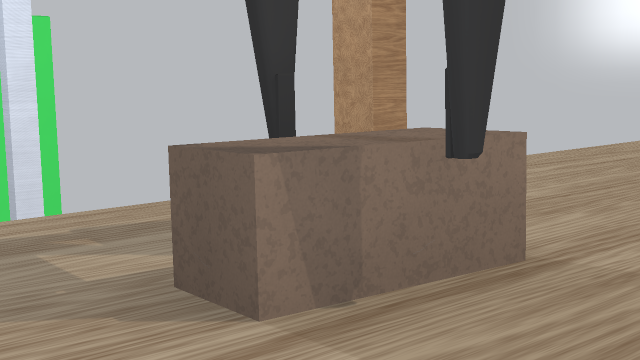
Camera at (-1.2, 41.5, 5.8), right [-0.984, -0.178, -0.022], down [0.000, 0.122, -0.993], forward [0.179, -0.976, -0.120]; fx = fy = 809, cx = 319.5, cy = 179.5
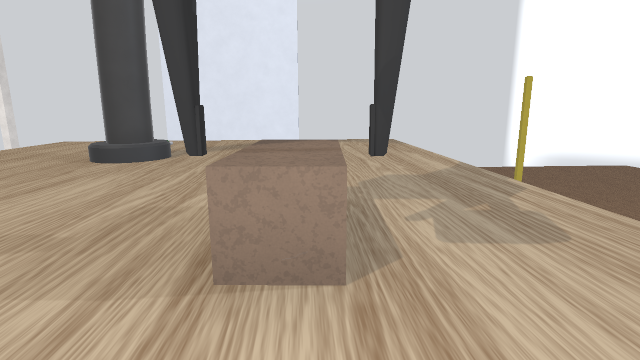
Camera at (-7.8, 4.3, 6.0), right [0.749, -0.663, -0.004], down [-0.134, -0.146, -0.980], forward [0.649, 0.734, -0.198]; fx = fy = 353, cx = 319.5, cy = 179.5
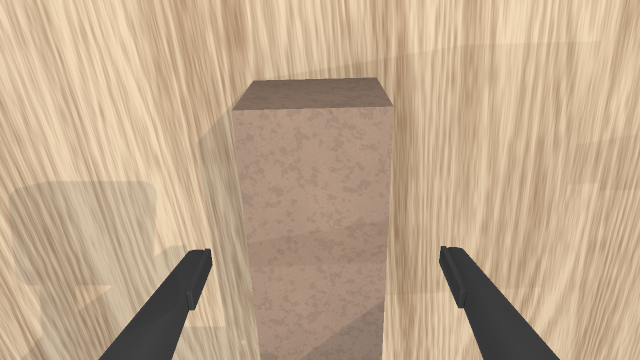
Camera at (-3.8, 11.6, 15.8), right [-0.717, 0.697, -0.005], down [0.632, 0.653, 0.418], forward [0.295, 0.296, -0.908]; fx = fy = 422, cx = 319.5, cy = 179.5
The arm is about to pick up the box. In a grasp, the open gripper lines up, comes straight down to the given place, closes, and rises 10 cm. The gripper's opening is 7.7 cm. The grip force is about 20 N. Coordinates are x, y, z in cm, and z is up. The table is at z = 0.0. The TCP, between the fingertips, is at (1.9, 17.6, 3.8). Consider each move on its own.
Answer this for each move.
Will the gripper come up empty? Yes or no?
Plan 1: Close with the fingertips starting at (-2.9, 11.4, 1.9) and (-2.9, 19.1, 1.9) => Yes
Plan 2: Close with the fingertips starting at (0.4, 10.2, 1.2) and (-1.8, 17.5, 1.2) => Yes
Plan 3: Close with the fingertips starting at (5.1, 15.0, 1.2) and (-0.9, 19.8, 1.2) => No
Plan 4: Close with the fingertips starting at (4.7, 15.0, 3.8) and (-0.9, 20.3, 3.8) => No
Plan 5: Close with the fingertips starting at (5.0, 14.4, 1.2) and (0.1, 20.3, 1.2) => No
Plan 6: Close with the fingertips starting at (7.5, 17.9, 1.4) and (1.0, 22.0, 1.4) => No
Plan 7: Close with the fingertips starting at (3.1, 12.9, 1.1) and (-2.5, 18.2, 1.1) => No
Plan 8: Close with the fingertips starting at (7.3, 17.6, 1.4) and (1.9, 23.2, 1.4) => No
